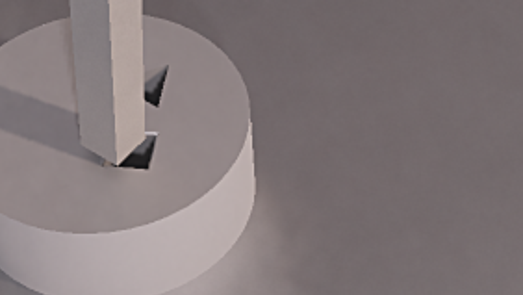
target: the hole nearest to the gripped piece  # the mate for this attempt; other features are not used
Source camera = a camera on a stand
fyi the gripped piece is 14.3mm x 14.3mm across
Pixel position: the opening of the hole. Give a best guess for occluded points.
[129, 148]

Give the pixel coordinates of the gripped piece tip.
[113, 143]

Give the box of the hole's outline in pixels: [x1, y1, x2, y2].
[101, 129, 156, 168]

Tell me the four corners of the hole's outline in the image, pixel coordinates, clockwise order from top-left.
[111, 129], [156, 133], [147, 168], [101, 164]

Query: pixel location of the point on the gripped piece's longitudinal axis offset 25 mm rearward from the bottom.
[110, 86]

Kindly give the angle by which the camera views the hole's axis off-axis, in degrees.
44

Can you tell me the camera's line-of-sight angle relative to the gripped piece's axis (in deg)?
43

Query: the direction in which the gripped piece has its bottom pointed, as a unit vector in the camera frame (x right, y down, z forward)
[-0.07, 0.53, 0.84]

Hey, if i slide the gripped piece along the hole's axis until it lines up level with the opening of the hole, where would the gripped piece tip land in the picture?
[114, 147]

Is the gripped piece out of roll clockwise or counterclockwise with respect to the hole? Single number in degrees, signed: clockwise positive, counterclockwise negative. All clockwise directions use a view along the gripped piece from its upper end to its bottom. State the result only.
26

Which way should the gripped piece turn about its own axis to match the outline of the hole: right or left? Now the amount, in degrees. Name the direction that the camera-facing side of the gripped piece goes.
26° right

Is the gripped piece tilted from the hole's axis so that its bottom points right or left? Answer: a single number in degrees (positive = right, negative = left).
-5

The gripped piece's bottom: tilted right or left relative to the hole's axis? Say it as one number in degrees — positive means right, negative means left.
-5

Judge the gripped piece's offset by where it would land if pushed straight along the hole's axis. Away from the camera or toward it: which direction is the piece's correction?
Toward the camera.

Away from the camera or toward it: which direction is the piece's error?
Away from the camera.

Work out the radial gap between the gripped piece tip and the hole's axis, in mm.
4.9
